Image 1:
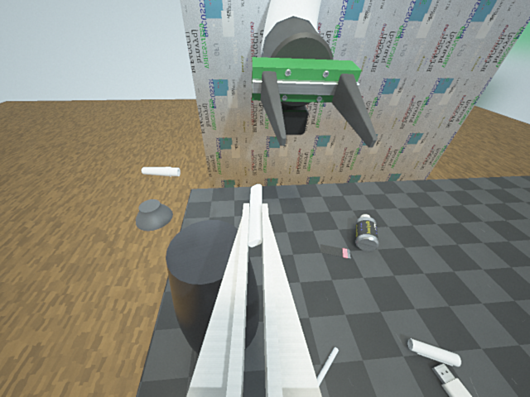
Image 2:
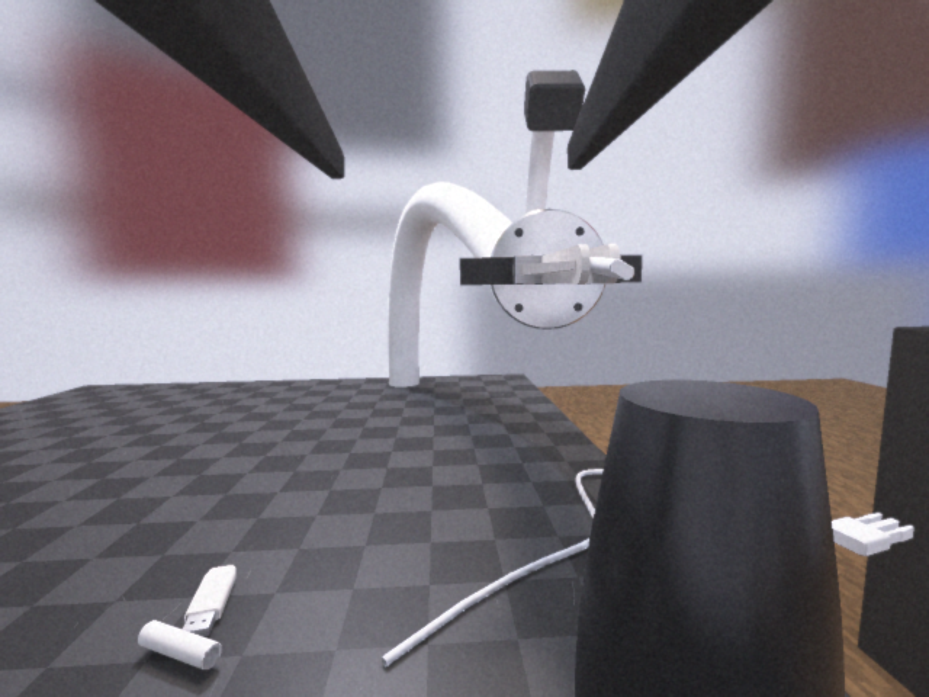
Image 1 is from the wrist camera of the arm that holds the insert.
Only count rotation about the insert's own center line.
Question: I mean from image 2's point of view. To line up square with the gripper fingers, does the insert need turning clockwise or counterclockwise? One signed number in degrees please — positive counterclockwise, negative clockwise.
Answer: +31
